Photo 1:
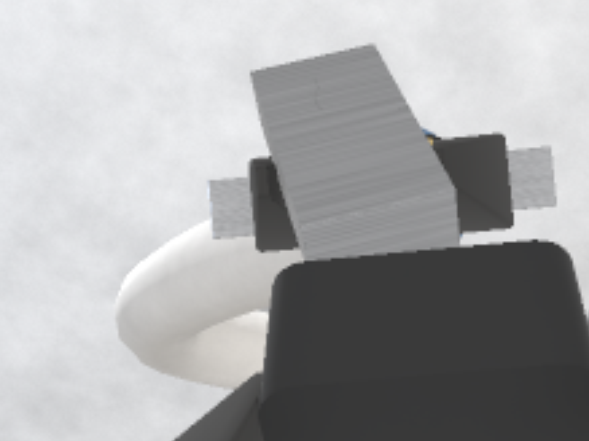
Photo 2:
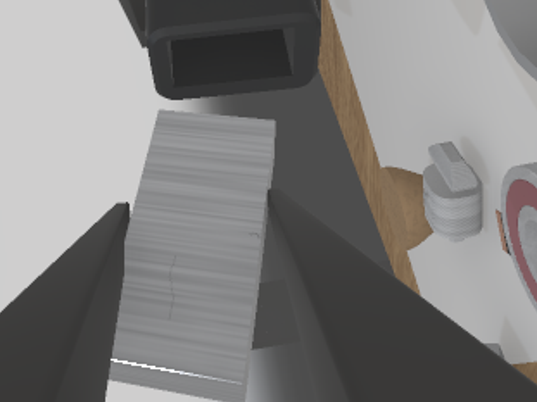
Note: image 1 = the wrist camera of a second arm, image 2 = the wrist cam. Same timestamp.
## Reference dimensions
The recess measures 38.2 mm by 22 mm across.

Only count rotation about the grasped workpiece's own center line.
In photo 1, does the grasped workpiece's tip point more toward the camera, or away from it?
Toward

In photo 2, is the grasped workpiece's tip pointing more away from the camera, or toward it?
Away
